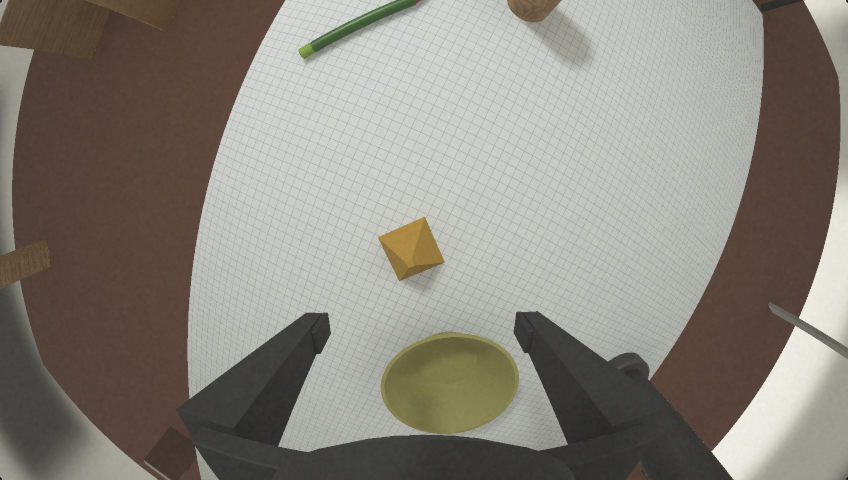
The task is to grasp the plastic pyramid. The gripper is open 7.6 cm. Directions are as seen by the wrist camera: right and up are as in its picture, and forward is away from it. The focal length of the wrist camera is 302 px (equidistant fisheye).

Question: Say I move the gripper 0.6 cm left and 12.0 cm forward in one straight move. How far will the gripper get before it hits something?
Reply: All the way

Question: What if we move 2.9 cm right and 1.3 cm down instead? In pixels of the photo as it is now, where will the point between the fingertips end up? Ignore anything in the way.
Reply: (491, 352)

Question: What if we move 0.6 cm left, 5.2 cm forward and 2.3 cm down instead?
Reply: (412, 337)

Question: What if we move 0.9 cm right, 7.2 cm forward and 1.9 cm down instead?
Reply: (436, 321)

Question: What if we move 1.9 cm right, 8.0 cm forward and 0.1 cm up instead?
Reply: (451, 290)

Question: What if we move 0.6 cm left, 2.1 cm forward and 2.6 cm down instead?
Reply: (410, 364)

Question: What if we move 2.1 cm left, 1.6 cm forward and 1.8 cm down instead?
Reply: (377, 351)

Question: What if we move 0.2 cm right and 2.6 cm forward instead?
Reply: (426, 310)

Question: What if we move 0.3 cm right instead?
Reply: (430, 325)
